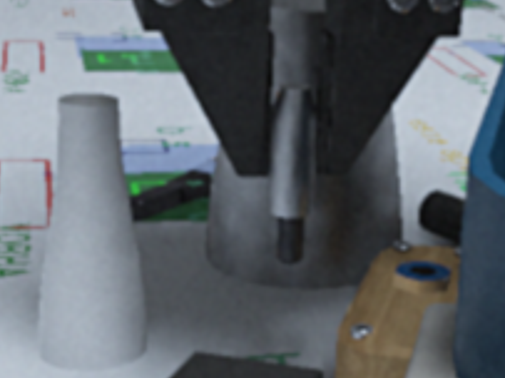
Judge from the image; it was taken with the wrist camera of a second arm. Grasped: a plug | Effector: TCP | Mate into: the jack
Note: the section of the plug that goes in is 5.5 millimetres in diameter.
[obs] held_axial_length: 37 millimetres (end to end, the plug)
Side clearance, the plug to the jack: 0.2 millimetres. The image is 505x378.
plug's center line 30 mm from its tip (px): (293, 119)
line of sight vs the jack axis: 69 degrees
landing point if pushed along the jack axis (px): (289, 268)
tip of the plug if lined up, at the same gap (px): (423, 263)
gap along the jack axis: 2 mm

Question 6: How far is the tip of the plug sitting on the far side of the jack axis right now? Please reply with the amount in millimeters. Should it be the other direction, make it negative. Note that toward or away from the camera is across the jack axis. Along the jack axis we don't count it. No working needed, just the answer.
-1
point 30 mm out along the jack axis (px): (432, 132)

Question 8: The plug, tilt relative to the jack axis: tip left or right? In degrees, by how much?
0 degrees

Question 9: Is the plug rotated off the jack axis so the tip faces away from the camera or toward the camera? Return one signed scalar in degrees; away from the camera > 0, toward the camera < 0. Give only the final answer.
0
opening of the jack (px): (423, 271)
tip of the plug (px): (289, 261)

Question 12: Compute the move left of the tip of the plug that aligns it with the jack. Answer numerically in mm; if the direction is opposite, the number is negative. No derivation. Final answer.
-27

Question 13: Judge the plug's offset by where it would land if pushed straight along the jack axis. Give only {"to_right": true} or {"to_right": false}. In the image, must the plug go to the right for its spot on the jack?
{"to_right": true}
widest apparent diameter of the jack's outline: 28 px
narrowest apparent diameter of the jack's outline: 10 px
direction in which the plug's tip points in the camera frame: [-0.08, 0.95, 0.29]
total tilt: 0 degrees
